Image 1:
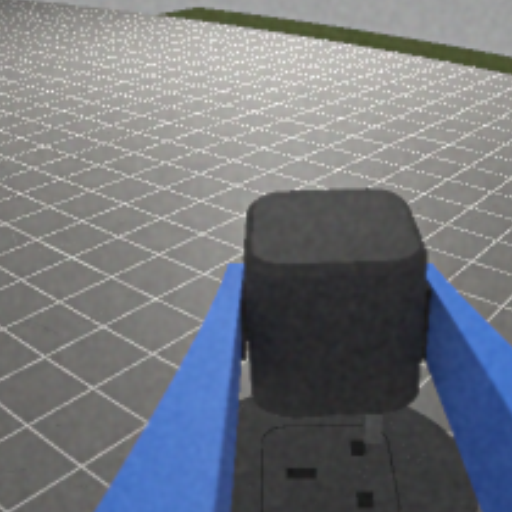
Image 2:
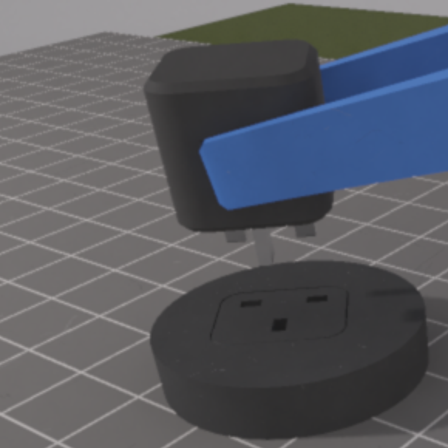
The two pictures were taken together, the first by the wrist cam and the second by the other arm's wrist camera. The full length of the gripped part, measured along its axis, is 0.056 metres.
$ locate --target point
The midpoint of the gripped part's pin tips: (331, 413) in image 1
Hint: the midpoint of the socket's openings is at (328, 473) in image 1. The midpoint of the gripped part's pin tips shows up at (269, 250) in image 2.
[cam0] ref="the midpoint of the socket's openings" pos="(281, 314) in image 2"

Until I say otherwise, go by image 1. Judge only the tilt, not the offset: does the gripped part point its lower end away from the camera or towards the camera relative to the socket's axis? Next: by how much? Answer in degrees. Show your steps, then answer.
Lower end at (331, 413)
50 mm back along its center line: (332, 243)
If it were straight, that would be at (341, 244)
The difference has a component of 0.4 px away from the camera
At about 1.88 px/mm, that's 0.4 / 1.88 = 0.2 mm
Its top leans asin(0.2 / 50) = 0° that way
Answer: 0 degrees
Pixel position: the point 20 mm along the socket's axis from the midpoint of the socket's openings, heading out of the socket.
(331, 418)
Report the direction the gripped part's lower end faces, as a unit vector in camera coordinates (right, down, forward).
[0.04, 0.91, 0.40]
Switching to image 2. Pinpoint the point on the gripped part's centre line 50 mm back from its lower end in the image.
(236, 81)
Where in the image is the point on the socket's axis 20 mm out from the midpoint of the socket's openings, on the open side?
(271, 256)
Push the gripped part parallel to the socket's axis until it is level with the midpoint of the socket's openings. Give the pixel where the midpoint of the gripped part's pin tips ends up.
(281, 314)
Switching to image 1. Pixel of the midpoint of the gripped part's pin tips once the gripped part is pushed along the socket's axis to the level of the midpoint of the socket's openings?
(327, 472)
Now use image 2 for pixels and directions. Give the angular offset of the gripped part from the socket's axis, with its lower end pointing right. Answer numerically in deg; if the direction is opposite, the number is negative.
1
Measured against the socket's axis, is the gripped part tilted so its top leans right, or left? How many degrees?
Left, 1 degree
